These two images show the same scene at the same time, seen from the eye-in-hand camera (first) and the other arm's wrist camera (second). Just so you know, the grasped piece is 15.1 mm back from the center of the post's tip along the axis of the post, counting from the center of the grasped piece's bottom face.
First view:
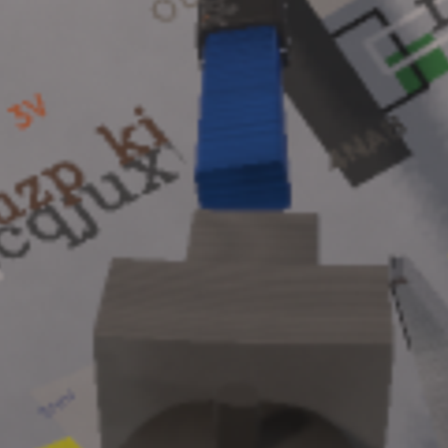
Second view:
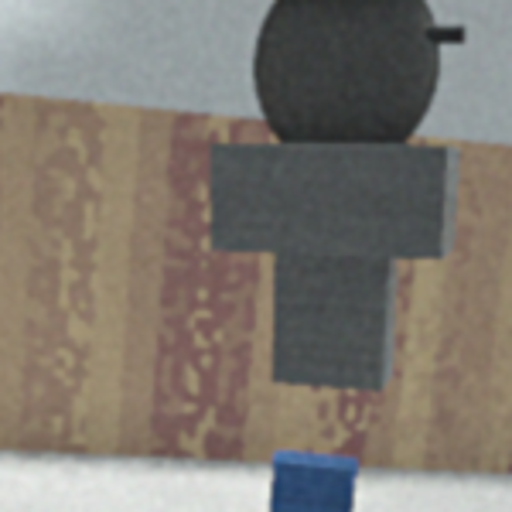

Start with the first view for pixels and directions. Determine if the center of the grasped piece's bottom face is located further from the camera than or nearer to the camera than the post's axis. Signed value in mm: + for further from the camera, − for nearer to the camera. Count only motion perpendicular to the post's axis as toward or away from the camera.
1.8
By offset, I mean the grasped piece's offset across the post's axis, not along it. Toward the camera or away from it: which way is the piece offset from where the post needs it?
Away
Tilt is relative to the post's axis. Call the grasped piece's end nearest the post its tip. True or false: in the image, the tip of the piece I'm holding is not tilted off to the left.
True
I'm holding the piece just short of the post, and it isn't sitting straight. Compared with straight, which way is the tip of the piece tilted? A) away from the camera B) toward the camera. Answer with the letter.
B
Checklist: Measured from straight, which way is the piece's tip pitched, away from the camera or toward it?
The tip is pitched 4° toward the camera.
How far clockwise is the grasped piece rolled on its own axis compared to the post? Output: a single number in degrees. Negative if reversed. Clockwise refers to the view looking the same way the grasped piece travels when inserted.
9
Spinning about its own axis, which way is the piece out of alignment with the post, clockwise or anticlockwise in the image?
It's out clockwise.
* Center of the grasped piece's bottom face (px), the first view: x=255, y=245
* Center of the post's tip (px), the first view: x=243, y=190
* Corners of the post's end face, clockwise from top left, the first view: x=192, y=171, x=284, y=159, x=292, y=208, x=202, y=220
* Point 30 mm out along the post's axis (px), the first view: x=243, y=287
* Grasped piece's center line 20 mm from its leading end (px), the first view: x=249, y=324
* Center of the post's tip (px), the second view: x=316, y=459
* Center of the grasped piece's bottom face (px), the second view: x=333, y=379
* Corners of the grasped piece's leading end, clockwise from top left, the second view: x=269, y=383, x=289, y=368, x=393, y=375, x=382, y=392
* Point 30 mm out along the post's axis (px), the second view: x=332, y=293
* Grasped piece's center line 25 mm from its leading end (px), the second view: x=338, y=235
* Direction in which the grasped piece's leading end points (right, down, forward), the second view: [-0.01, 0.98, 0.20]
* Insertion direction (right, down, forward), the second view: [-0.08, 0.99, 0.14]
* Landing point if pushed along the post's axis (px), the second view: x=324, y=463
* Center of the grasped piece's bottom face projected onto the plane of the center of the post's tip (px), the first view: x=254, y=199
